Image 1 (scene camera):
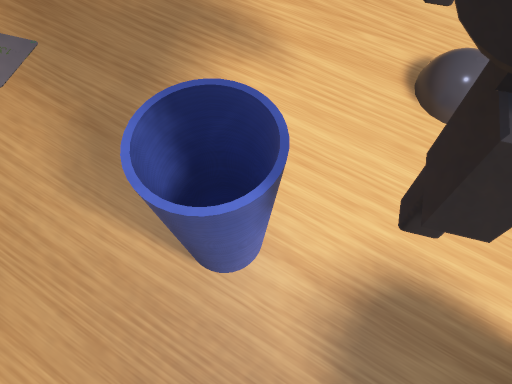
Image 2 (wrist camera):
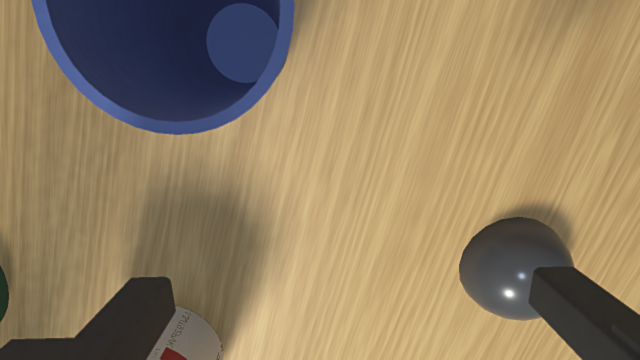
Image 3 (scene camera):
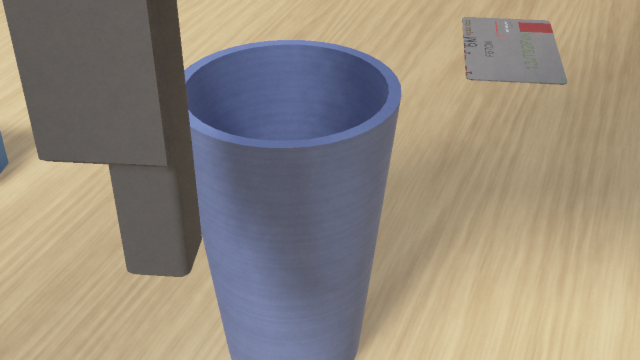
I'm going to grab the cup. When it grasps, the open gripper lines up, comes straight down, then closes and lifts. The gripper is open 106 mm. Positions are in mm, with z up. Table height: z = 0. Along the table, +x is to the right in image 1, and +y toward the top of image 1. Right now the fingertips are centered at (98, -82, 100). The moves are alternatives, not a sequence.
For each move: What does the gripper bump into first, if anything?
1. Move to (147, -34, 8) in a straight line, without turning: The dome
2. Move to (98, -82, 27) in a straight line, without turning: Nothing
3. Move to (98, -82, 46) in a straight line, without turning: Nothing
